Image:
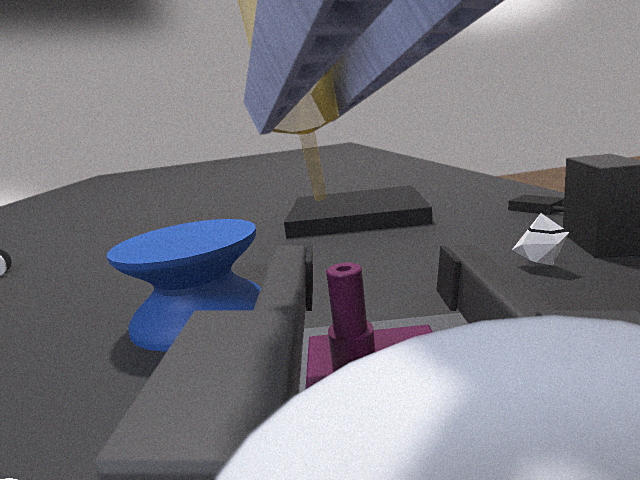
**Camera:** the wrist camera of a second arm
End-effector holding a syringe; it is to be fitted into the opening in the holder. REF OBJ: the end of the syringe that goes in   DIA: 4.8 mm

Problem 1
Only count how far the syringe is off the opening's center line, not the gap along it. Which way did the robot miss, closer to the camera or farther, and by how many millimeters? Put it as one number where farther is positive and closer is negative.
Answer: +1.8 mm
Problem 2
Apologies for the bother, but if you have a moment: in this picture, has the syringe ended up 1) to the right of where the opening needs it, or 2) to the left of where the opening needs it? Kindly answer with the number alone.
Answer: 2
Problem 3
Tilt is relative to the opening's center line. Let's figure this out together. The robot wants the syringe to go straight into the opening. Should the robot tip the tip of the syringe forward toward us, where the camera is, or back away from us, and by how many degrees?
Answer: Forward toward us, 11 degrees.
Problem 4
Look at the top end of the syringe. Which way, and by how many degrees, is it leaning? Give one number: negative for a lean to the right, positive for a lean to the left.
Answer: +5°
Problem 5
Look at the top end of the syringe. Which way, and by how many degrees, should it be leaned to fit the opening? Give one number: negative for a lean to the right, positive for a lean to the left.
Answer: -5°
